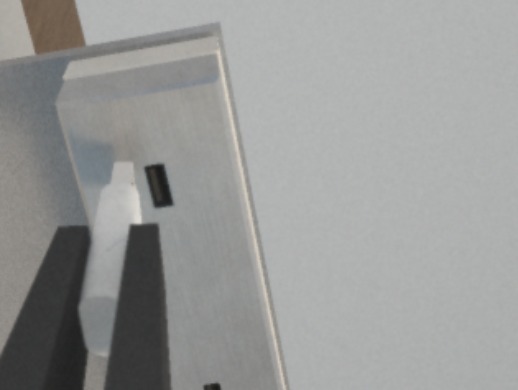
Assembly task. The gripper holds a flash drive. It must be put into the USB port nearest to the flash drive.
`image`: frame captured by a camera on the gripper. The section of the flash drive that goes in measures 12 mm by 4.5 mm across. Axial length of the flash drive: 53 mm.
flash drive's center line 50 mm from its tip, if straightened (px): (107, 315)
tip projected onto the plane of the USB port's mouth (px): (128, 168)
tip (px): (125, 183)
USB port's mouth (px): (158, 186)
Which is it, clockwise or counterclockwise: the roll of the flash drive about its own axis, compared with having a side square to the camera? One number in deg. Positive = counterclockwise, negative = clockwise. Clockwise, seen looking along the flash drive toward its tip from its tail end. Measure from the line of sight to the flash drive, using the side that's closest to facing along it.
13
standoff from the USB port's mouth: 7.9 mm
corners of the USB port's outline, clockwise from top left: (143, 166), (163, 162), (174, 205), (154, 208)
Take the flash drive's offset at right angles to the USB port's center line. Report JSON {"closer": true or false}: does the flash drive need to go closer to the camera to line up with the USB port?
{"closer": false}
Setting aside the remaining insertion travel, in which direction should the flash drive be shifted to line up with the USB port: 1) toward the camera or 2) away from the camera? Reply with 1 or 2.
2
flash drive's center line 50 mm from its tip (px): (106, 317)
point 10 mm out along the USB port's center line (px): (157, 206)
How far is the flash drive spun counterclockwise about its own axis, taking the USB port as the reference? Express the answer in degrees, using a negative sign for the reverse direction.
-7
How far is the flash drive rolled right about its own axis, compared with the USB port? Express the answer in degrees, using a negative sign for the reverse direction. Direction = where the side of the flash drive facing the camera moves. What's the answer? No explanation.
7
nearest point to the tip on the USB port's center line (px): (157, 201)
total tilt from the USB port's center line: 1°
